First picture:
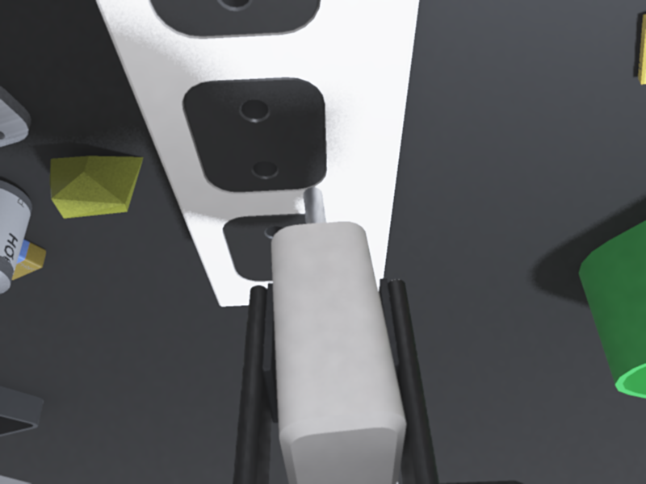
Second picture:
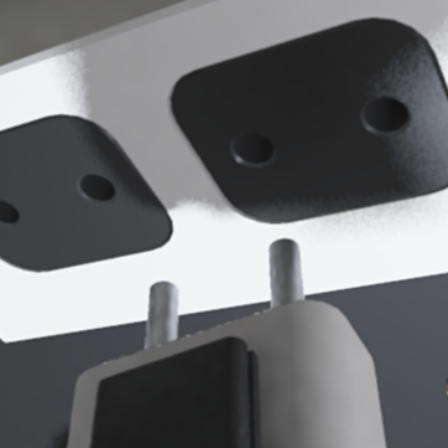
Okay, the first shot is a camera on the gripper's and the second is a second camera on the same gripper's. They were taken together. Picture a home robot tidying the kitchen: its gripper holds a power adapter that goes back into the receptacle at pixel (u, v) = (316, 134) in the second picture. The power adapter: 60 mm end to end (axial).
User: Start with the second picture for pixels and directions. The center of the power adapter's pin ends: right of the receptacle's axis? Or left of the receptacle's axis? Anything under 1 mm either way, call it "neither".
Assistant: left
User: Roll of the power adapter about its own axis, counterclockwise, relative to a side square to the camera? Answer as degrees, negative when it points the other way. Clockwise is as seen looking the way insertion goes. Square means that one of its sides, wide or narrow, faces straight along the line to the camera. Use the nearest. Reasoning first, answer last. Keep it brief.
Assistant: Across its tip, its midline runs from (151, 292) to (297, 241)
Square to the camera, that would run from (140, 267) to (304, 267)
So it's rolled about 27° counterclockwise
Final answer: +27
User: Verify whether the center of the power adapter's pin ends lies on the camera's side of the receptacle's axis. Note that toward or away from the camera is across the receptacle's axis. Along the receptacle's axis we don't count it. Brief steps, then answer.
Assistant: The second picture: tip at (222, 267), receptacle at (316, 134)
The first picture: tip at (314, 223), receptacle at (260, 142)
Let g be the gap along the axis, d the offset away from the second picture's camera, and s the offset to the right in the second picture
s ≈ -8.3 mm
In the second picture it looks 20.7 mm out along the axis: 0.66 g + 0.75 d + 0.04 s = 20.7
In the first picture it looks 13.2 mm across the axis (right is positive): 0.89 d + 0.45 s = 13.2
Solving: g = 10.2 mm, d = 19.0 mm
Final answer: no
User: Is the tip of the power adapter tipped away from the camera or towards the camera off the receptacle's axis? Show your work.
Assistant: Tip at (222, 267)
10 mm back along its center line: (222, 323)
If it were straight, that would be at (207, 323)
The difference has a component of 3.0 px towards the camera
At about 4.34 px/mm, that's 3.0 / 4.34 = 0.7 mm
Its rear end leans asin(0.7 / 10) = 4° that way, so its tip points away from the camera
Final answer: away
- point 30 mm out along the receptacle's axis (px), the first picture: (257, 259)
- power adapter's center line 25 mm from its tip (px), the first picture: (324, 307)
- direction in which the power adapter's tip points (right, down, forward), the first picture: [-0.09, -0.71, 0.70]
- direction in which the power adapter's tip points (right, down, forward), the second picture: [0.00, -0.73, 0.68]
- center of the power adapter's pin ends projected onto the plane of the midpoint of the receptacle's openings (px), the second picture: (236, 215)
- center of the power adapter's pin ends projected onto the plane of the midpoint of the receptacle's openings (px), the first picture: (313, 189)
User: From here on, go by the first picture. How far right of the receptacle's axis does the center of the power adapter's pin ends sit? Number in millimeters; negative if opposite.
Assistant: +12.1
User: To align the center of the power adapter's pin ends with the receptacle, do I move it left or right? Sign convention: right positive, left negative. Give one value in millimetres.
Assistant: -12.1
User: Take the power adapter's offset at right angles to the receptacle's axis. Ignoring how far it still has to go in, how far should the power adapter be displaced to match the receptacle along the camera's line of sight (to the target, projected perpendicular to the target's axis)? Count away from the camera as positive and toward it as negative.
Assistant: -16.8 mm
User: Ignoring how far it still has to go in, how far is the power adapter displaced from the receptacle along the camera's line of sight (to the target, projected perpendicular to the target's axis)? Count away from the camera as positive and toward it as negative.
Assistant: +16.8 mm
